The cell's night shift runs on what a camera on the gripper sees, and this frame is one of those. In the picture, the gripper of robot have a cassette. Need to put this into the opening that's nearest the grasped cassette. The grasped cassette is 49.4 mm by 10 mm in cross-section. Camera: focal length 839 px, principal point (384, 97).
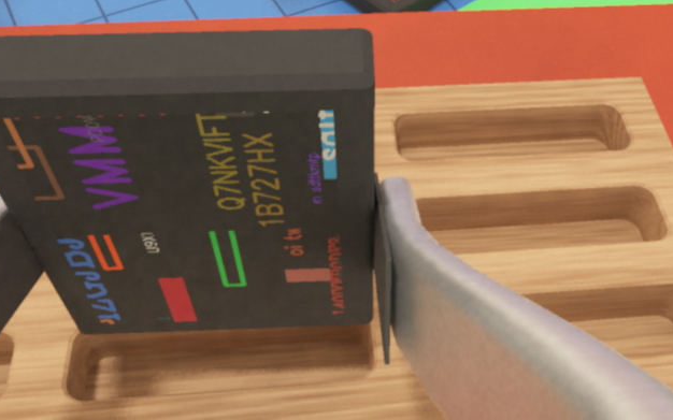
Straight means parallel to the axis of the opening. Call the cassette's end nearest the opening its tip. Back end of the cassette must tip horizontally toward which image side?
Right
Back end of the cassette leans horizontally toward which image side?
Left
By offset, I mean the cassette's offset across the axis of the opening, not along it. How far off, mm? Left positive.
-2.4 mm
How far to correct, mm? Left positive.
2.4 mm
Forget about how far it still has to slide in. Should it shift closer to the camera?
Yes
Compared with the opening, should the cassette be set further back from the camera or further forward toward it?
Further forward
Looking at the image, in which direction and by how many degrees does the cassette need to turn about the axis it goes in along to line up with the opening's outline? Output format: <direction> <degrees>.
counterclockwise 3
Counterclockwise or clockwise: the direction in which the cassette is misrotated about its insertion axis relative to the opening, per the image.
clockwise
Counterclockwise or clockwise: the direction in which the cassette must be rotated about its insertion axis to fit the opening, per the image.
counterclockwise
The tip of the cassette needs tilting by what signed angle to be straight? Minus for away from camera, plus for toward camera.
+3°
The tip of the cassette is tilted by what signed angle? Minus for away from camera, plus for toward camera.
-3°
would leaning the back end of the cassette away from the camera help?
yes
